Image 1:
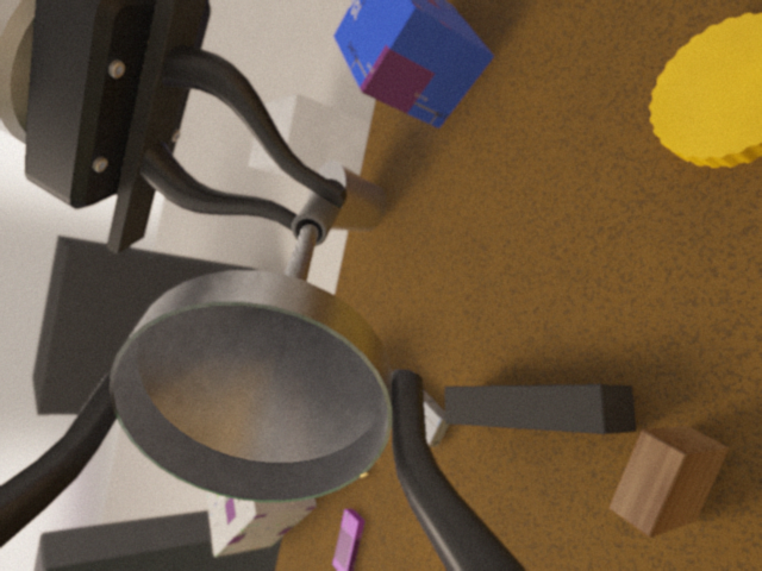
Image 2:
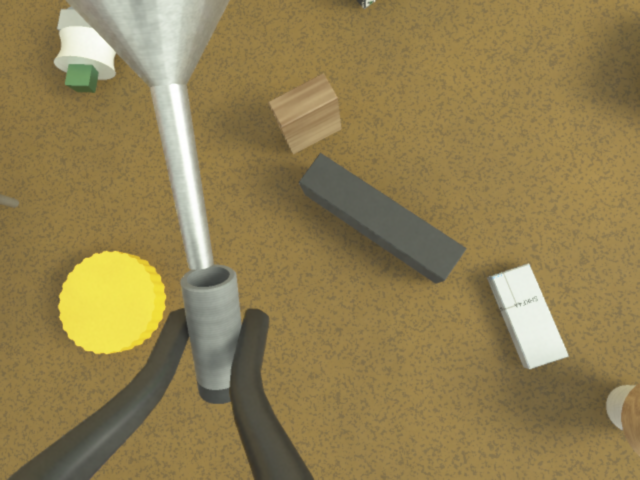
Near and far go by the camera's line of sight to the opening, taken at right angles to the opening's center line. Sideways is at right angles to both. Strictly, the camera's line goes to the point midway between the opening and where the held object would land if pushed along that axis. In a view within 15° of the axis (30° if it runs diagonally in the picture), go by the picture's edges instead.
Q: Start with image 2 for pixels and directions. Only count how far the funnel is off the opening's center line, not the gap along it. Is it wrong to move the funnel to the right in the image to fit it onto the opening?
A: No

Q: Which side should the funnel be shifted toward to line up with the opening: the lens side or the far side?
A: the lens side

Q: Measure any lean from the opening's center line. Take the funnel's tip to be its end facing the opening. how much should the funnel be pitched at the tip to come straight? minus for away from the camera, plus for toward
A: -7°

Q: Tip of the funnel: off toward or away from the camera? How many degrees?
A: Toward, 7°

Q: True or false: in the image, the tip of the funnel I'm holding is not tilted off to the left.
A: True

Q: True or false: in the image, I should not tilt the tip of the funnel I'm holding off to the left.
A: False
